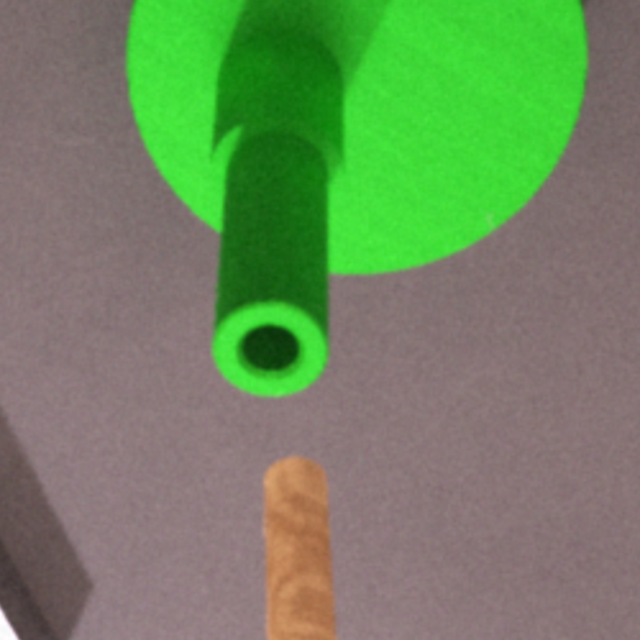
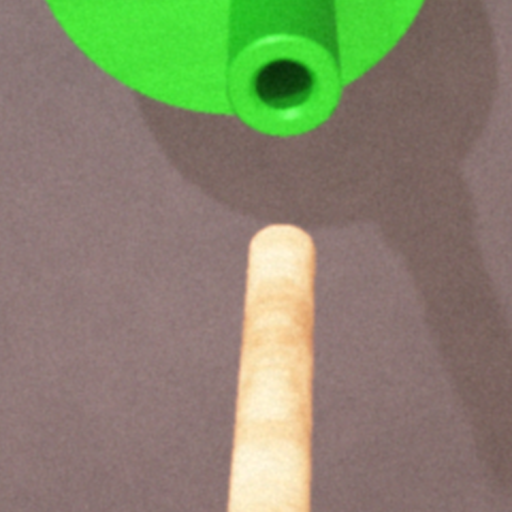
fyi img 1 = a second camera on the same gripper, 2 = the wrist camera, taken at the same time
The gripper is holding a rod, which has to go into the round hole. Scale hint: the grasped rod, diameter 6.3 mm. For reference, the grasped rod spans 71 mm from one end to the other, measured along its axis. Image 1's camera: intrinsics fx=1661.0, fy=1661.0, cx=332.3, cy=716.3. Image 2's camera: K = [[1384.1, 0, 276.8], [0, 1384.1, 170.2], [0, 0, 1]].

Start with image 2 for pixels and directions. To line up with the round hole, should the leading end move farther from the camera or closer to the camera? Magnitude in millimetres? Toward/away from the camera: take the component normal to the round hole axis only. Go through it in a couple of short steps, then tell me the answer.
Image 2: leading end at (282, 251), round hole at (284, 88)
Image 1: leading end at (295, 480), round hole at (270, 352)
Let g be the gap along the axis, d the offset away from image 2's camera, and s the offset to the right in image 2
s ≈ -0.5 mm
In image 2 it looks 16.0 mm out along the axis: 0.51 g + 0.86 d = 16.0
In image 1 it looks 12.6 mm out along the axis: 0.61 g - 0.62 d - 0.49 s = 12.6
Solving: g = 24.4 mm, d = 4.1 mm
=> closer, 4.1 mm
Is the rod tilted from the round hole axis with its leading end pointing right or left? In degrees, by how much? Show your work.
Leading end at (282, 251)
30 mm back along its center line: (270, 481)
If it were straight, that would be at (286, 477)
The difference has a component of 16.0 px left
At about 12.38 px/mm, that's 16.0 / 12.38 = 1.3 mm
Its back end leans asin(1.3 / 30) = 2° that way, so its leading end points right
=> right, 2 degrees
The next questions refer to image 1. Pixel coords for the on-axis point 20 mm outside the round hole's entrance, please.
(266, 472)
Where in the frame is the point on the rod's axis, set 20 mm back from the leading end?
(301, 627)
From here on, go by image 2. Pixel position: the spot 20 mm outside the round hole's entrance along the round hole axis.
(286, 191)
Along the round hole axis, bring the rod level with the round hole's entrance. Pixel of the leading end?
(280, 120)
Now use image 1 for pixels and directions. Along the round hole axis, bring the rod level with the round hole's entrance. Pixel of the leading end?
(298, 332)
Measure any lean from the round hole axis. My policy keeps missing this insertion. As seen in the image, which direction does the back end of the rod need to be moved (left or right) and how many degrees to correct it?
Left, 2 degrees
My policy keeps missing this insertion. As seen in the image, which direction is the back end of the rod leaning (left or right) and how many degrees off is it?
Right, 2 degrees
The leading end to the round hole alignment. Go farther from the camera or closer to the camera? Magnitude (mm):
farther, 2.9 mm
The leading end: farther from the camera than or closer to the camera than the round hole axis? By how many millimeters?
closer, 2.9 mm
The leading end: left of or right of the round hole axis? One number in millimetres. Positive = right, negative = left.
3.0
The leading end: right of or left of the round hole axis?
right
